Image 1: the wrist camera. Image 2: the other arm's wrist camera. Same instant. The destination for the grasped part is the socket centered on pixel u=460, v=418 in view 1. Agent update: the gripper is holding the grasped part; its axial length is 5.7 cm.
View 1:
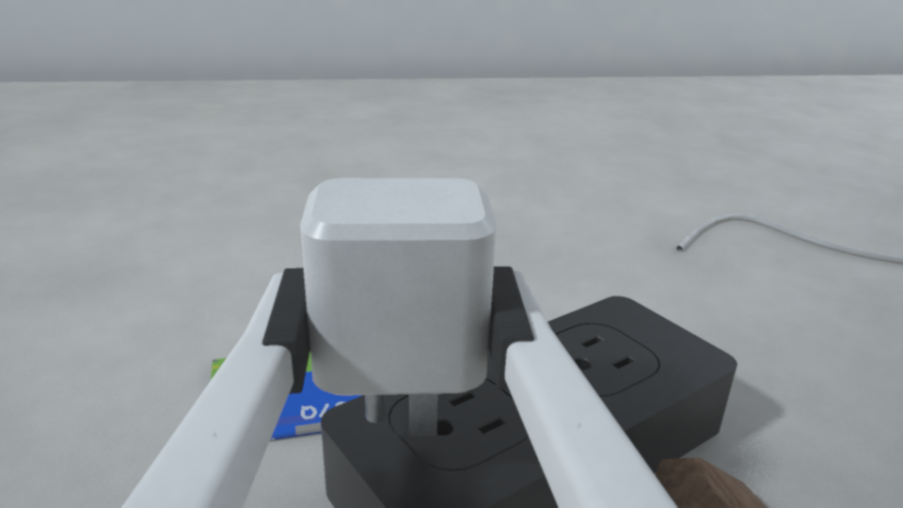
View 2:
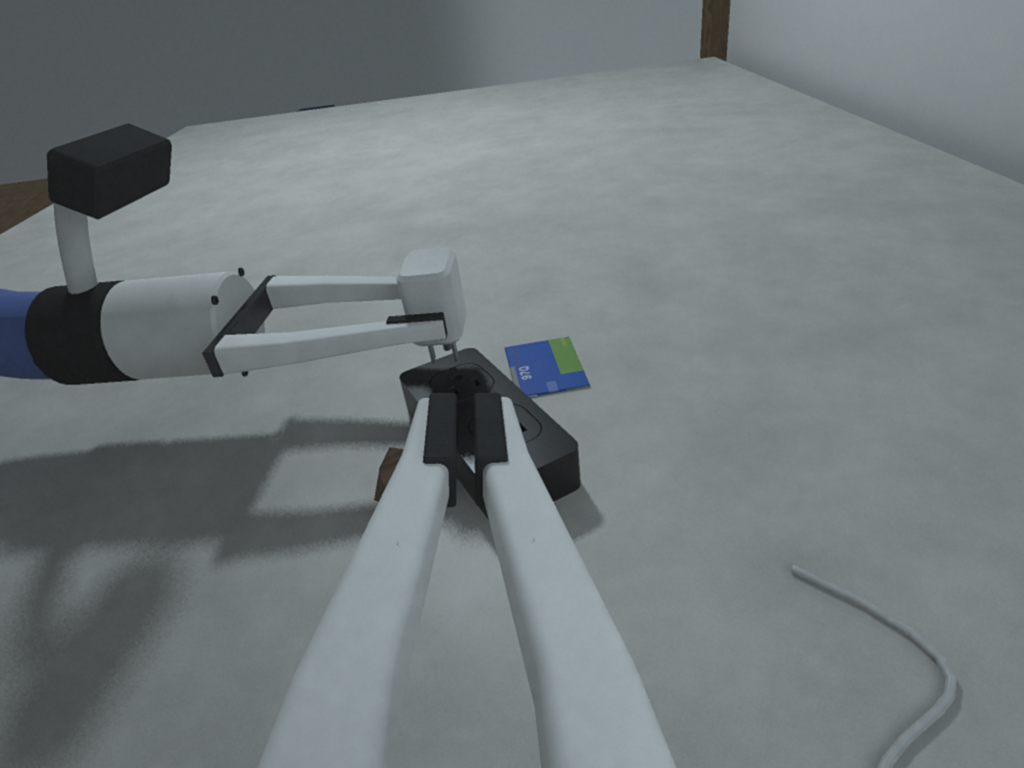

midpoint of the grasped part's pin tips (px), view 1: (400, 417)
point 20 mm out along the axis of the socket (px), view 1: (463, 354)
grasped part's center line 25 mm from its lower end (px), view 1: (400, 330)
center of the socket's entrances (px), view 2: (461, 381)
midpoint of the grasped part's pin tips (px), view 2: (446, 354)
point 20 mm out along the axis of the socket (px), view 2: (455, 350)
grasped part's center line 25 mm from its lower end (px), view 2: (437, 315)
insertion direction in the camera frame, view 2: [0.11, 0.82, 0.56]
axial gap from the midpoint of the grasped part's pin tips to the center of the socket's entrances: 9 mm
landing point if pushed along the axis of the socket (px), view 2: (448, 367)
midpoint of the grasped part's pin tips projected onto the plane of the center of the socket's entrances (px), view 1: (400, 444)
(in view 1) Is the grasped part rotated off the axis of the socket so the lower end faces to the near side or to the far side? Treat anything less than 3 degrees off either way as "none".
none
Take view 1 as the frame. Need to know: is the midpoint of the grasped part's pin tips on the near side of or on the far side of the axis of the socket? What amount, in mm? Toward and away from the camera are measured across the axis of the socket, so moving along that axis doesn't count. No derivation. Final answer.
10 mm to the near side
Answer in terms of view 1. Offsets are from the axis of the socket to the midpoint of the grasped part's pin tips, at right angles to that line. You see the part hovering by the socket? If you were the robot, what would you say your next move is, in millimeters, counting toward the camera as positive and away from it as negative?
-10 mm
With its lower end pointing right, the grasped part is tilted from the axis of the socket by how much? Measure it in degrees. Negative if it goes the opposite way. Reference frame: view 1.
0
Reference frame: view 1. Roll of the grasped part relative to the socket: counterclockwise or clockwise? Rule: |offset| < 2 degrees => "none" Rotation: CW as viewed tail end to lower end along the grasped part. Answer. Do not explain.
clockwise
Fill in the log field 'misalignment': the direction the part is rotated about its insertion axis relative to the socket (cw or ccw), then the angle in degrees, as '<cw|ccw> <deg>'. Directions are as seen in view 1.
cw 32
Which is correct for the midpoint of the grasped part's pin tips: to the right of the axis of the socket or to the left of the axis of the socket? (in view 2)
left
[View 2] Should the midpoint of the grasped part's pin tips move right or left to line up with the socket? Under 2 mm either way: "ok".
right
